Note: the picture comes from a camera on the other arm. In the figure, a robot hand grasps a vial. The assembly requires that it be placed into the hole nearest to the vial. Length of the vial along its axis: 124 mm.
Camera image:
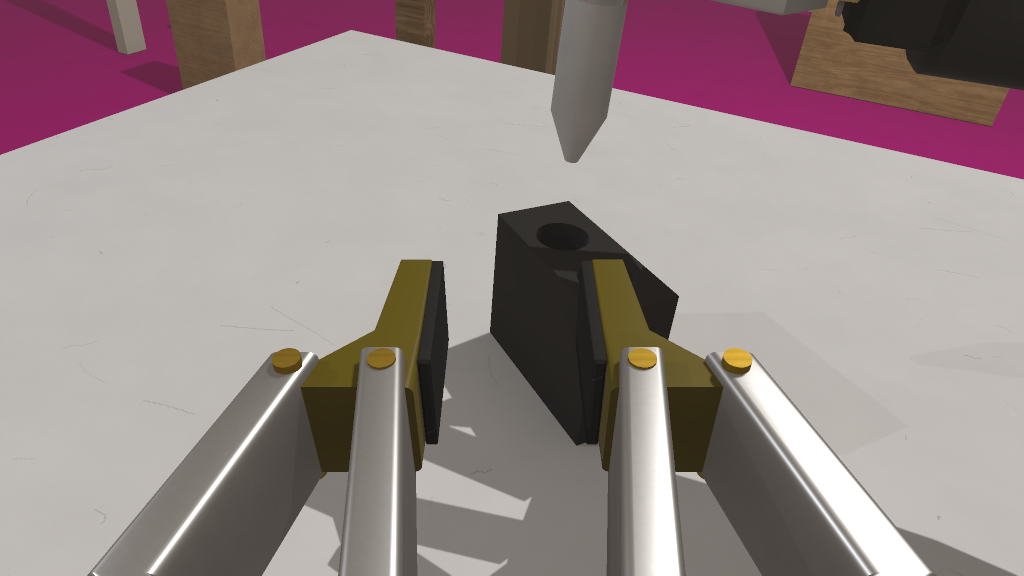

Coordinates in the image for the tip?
(571,160)

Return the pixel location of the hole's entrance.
(562,236)

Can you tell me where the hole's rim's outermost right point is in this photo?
(589,239)

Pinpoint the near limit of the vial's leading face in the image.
(571,162)

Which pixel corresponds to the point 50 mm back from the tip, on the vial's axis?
(591,33)

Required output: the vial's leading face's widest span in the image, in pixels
14 px

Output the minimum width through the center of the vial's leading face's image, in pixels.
5 px

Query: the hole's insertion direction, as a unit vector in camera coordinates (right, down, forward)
[-0.07, 0.82, 0.57]

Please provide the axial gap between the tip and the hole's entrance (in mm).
37.4 mm

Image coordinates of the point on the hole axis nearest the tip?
(572,157)

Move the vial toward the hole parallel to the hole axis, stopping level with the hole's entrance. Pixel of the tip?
(561,239)

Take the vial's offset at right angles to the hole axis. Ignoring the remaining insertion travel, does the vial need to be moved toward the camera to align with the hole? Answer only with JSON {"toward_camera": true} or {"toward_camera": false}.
{"toward_camera": false}

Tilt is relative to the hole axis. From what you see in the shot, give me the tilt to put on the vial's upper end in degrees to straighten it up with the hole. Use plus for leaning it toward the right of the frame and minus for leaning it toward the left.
-2°

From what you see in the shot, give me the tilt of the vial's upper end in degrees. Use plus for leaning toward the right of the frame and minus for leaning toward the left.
2°
